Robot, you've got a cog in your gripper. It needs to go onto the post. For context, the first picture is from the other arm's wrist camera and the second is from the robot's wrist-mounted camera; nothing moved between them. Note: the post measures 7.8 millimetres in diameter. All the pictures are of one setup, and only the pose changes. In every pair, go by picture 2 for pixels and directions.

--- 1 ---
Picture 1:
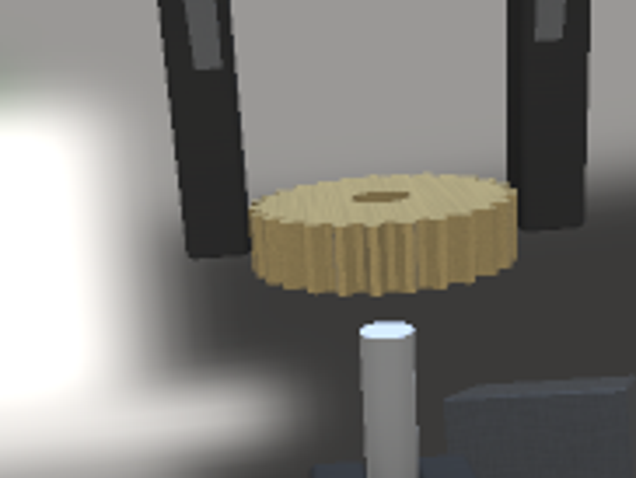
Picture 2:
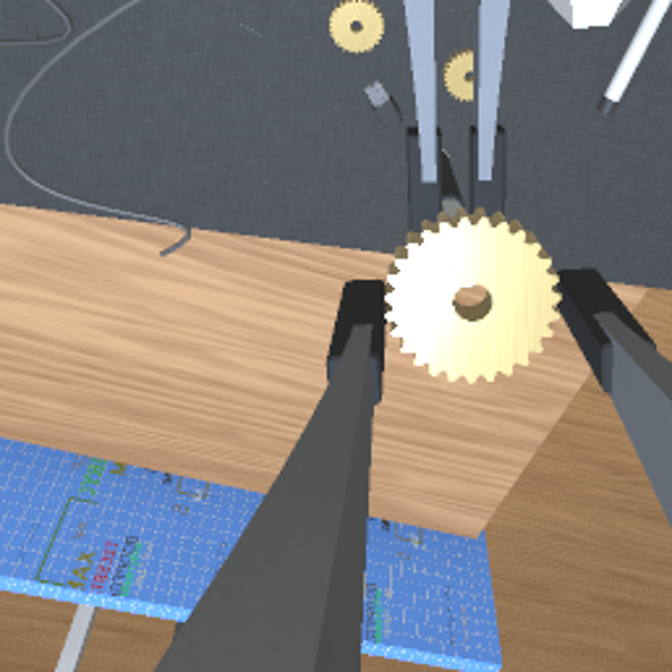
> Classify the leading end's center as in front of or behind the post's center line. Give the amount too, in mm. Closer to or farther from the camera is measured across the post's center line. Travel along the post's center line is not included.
0 mm
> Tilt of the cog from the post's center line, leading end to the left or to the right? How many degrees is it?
0°
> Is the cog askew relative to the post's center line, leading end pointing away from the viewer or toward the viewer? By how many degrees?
0°
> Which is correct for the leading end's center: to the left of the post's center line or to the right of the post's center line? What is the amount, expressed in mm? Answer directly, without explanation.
0 mm
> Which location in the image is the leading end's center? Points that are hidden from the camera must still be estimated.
[469, 287]
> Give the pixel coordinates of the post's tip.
[464, 271]
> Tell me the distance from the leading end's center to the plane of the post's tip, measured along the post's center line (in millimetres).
11

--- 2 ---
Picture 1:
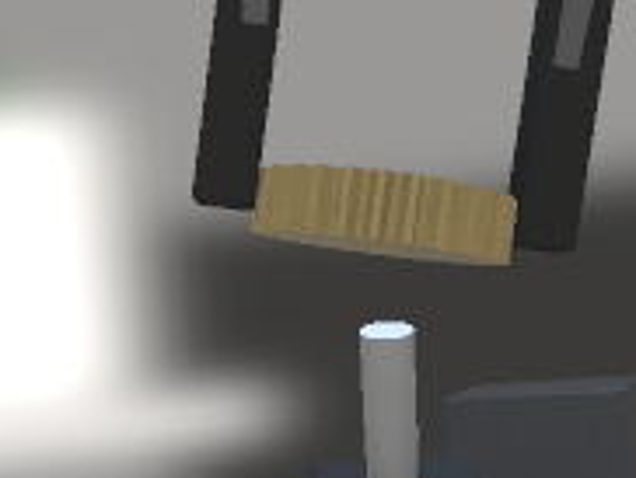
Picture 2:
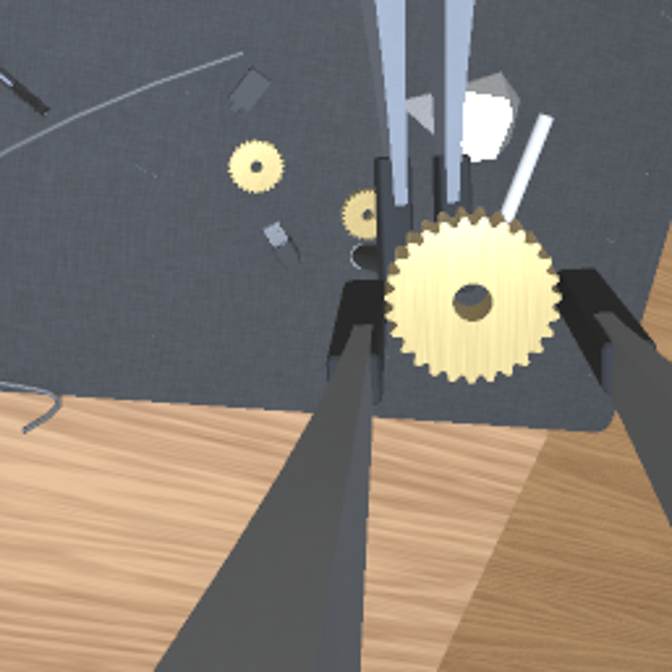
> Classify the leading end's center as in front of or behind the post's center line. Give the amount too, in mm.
1 mm behind
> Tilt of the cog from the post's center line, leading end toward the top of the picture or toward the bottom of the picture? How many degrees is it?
18° up
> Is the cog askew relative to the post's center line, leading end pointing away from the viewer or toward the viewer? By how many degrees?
8° away
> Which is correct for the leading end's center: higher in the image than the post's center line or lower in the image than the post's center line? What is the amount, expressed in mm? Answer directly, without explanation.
3 mm lower
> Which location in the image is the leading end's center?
[469, 287]
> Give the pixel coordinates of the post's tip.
[452, 271]
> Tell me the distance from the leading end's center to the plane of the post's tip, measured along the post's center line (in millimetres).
11
